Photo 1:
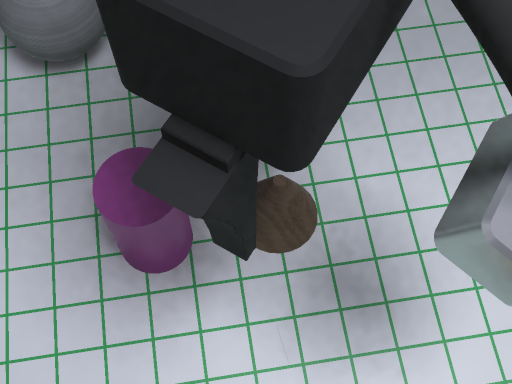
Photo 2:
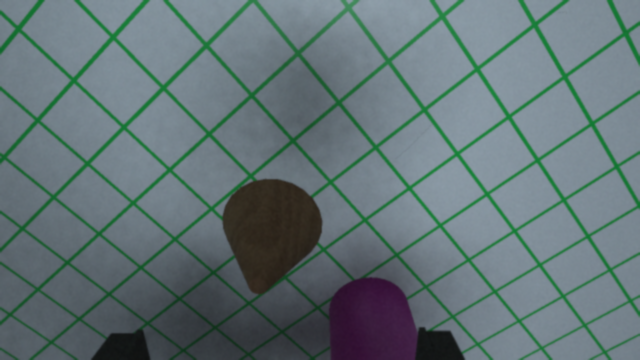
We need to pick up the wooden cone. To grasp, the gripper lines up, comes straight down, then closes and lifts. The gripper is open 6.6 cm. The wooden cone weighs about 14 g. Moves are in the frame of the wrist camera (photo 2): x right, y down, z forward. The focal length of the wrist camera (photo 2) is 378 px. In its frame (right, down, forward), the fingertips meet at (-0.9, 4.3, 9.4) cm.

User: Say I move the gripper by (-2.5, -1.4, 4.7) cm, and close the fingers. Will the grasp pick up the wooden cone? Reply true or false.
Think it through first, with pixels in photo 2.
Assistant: Open fingertips: (139, 256) and (316, 255)
Their height above the table: 2.4 cm
Way in: clear.
The fingers overlap it by 1.7 cm from their tips.
Width at the pads: 2.1 cm
Once gripped, the pads press on it about 25° from head-on.
Weight: about 14 g
Center of mass: (269, 239), 0.0 cm horizontally from the middle of where it's gripped
The pads can hold that.
Answer: true
